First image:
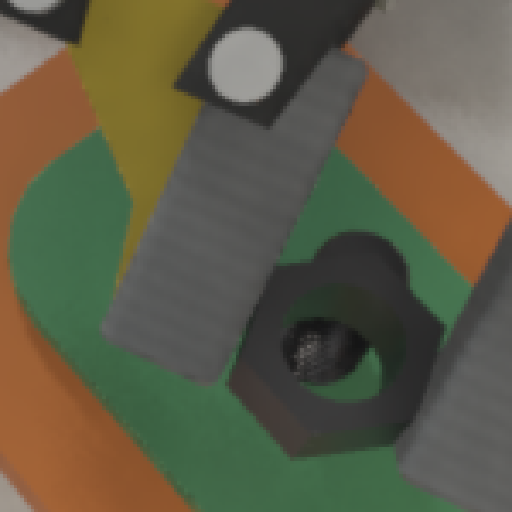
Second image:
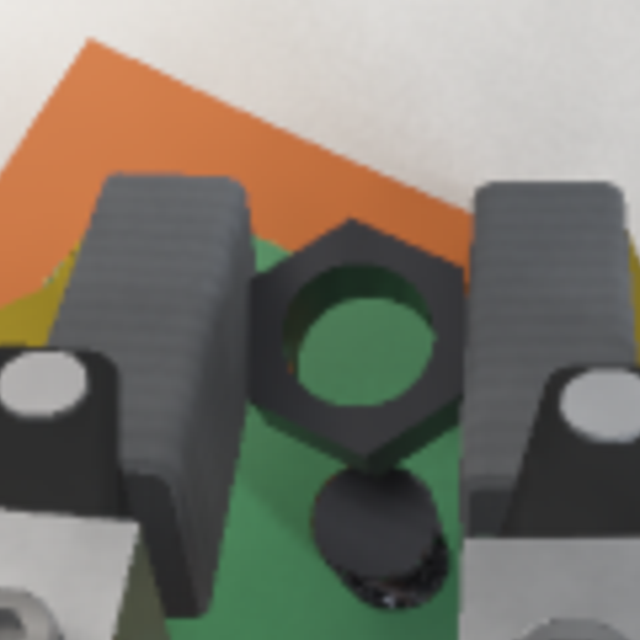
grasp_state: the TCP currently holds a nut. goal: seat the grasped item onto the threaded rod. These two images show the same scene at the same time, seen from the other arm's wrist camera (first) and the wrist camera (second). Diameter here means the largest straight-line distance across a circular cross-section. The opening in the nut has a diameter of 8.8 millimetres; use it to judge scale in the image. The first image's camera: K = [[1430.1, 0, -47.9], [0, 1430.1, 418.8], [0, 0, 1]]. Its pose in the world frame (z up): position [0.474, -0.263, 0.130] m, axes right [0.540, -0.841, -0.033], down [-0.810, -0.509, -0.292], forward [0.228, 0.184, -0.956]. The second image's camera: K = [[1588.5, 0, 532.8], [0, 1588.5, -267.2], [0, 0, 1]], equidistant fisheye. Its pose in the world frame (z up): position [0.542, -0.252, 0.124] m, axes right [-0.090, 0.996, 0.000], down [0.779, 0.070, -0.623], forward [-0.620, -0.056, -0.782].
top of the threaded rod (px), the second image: [373, 519]
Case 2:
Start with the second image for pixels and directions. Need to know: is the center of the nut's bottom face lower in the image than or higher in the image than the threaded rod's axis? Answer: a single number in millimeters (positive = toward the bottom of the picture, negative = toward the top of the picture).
-9.6
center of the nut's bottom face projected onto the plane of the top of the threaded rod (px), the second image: [372, 372]
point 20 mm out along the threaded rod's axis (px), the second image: [335, 449]
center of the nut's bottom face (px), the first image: [321, 372]
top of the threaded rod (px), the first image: [361, 274]
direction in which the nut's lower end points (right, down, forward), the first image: [0.02, 0.29, 0.96]
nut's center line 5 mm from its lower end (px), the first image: [337, 350]
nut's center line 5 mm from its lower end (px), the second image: [360, 342]
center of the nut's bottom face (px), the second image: [369, 364]
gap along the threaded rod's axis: 1.8 mm
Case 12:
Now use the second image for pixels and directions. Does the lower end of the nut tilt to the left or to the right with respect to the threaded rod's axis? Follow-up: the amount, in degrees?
right, 0.6 deg
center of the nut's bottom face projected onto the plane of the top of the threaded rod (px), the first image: [316, 380]
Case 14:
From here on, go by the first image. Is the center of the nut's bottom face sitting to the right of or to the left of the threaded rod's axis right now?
left
